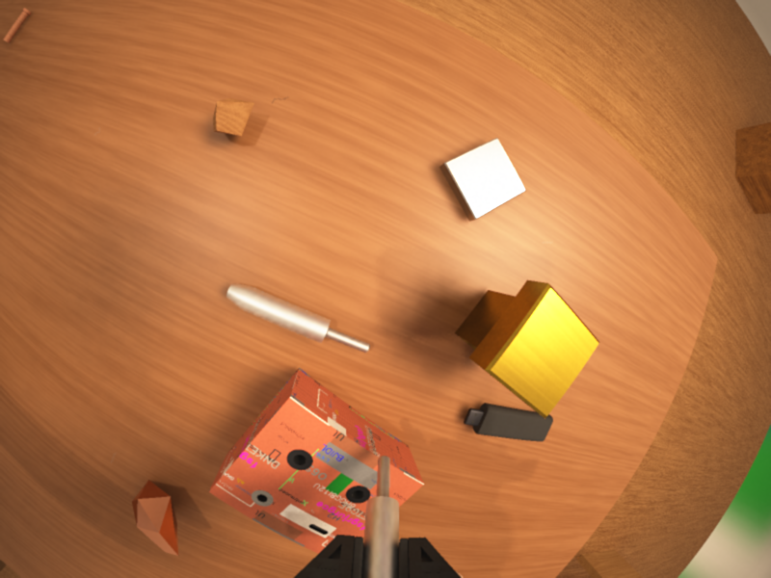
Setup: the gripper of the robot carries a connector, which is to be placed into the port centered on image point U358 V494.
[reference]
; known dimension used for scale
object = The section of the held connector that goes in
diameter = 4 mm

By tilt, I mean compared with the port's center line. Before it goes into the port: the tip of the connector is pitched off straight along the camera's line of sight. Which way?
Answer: Toward the lens
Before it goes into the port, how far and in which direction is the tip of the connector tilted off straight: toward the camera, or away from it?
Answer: 19° toward the camera
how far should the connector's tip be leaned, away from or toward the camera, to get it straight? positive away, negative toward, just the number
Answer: +19°
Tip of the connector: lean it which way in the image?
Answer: Left
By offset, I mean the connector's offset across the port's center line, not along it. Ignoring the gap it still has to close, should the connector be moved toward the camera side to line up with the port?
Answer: No
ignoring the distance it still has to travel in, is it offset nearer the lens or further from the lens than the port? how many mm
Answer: nearer the lens, 20.0 mm
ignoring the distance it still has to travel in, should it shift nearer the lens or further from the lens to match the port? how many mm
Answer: further from the lens, 20.0 mm
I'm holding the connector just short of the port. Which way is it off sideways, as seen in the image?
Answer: Right.
